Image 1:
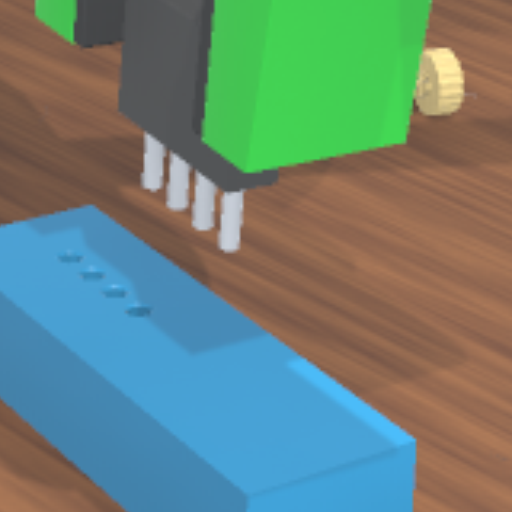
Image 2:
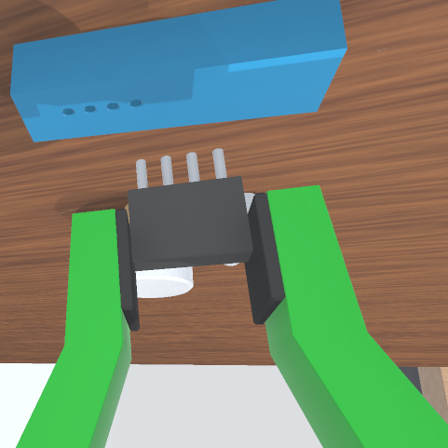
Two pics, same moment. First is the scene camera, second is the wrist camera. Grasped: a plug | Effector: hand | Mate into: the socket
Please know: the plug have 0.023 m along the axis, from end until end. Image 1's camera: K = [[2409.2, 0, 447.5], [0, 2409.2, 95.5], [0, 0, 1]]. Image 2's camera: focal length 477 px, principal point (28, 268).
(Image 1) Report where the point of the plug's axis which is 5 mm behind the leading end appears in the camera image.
(193, 172)
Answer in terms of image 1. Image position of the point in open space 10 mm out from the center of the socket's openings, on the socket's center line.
(104, 200)
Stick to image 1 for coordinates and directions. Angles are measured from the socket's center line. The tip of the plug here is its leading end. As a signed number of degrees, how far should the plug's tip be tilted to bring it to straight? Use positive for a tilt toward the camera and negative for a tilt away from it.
+2°
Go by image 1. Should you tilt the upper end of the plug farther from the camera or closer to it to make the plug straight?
farther
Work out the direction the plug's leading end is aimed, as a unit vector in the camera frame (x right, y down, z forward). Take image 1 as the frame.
[-0.12, 0.91, 0.39]
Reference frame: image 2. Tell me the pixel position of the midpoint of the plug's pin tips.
(178, 156)
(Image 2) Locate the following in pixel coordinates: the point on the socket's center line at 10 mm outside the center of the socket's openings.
(100, 147)
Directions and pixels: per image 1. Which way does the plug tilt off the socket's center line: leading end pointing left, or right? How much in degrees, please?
Left, 3 degrees
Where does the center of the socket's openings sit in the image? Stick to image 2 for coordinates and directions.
(101, 108)
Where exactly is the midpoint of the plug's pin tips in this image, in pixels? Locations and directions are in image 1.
(189, 215)
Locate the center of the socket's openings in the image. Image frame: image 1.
(103, 282)
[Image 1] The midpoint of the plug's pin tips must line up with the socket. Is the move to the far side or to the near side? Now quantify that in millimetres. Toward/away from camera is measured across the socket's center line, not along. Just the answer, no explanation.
Far side, 13.4 mm
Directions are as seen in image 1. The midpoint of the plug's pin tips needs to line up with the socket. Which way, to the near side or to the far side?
Far side
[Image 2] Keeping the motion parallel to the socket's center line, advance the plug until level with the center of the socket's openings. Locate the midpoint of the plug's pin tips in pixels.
(175, 97)
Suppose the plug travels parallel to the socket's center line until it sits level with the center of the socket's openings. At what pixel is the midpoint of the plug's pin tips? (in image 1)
(187, 339)
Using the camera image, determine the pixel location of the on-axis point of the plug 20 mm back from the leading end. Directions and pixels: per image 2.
(188, 246)
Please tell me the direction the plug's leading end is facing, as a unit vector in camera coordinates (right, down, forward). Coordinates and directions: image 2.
[0.00, -0.94, 0.33]
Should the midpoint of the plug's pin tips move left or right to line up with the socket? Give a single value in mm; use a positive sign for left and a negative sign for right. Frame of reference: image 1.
9.0
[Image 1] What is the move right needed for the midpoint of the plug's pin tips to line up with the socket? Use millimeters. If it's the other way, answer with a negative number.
-9.0
